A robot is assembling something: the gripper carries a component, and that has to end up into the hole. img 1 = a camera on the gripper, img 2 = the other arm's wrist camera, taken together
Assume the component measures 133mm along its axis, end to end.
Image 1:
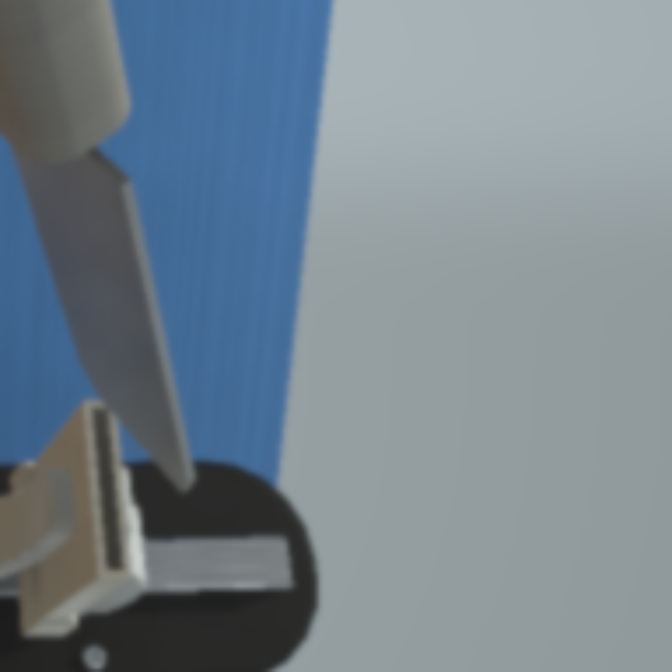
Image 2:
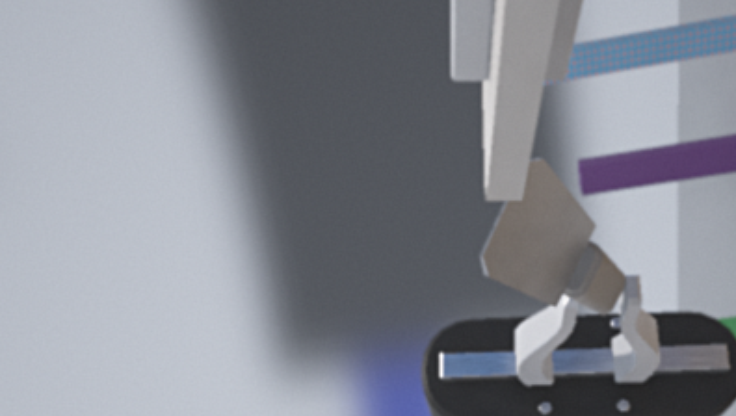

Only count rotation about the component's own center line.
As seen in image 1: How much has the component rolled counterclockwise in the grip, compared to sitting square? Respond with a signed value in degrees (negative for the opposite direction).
28
